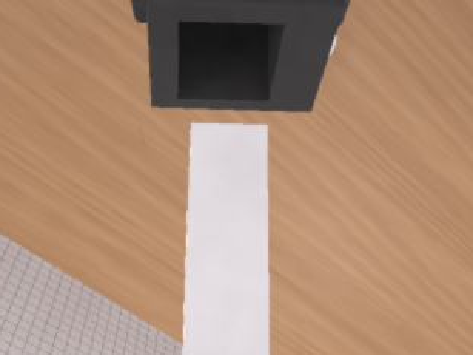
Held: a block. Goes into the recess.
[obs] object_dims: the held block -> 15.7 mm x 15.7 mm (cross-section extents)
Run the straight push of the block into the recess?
Yes. It's lined up and straight, so push it straight in.
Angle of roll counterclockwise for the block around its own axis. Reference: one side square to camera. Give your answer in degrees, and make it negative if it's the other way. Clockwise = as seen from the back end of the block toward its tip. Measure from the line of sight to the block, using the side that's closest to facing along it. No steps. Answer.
-4.3
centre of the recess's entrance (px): (226,64)
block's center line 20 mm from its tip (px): (224,226)
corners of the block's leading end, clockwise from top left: (195,122), (261,124), (253,165), (193,163)
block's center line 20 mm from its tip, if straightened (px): (224,226)
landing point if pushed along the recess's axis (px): (226,64)
